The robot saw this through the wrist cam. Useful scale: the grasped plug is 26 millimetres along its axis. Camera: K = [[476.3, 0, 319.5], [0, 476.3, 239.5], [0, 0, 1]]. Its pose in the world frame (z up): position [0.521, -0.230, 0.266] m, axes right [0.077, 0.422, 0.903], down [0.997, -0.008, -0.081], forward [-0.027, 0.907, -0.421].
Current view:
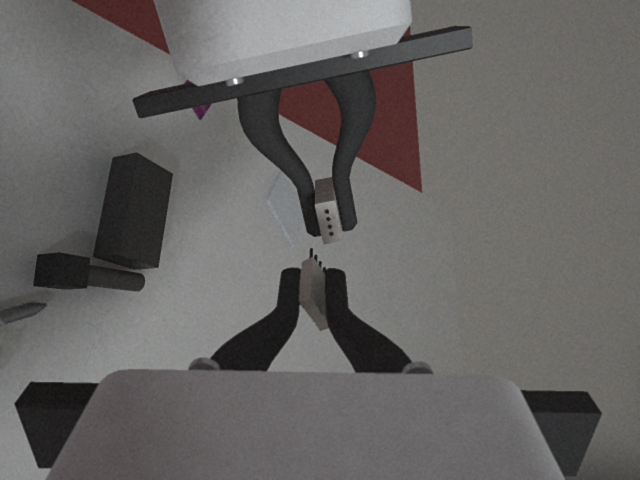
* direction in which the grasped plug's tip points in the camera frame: [0.02, -0.51, 0.86]
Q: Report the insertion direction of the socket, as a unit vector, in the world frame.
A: [-0.45, 0.82, -0.35]
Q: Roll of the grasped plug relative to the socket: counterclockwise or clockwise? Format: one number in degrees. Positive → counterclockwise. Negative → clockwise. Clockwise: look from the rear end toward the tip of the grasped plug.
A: 19
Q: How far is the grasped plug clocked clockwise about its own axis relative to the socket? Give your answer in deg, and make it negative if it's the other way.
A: -19
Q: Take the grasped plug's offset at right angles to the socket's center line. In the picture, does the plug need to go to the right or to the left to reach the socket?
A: It needs to go to the right.
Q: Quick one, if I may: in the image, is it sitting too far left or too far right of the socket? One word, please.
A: left
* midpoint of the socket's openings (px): [329, 223]
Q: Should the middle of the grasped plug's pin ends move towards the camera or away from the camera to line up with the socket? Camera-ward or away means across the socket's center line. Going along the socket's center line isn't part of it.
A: towards
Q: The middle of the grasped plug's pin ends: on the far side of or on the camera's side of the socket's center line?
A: far side
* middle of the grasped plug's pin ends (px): [317, 259]
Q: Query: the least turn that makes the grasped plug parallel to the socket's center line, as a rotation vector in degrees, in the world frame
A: [-2, -3, -5]
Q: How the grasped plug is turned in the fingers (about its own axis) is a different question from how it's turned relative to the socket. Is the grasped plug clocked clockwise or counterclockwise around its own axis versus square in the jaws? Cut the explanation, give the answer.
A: counterclockwise
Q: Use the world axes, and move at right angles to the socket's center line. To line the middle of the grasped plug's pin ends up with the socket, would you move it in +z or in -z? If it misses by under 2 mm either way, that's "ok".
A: +z
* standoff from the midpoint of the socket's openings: 11 mm
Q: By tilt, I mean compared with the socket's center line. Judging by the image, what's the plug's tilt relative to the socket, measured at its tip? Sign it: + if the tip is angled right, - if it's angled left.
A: 2°
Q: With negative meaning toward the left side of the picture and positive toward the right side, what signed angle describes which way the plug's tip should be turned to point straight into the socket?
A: -2°
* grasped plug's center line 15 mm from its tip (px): [316, 289]
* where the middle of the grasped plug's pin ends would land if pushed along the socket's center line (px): [317, 243]
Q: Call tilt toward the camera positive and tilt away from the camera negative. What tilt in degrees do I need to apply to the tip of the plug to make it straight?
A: -6°
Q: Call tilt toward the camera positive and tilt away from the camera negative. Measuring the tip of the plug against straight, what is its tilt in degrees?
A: +6°
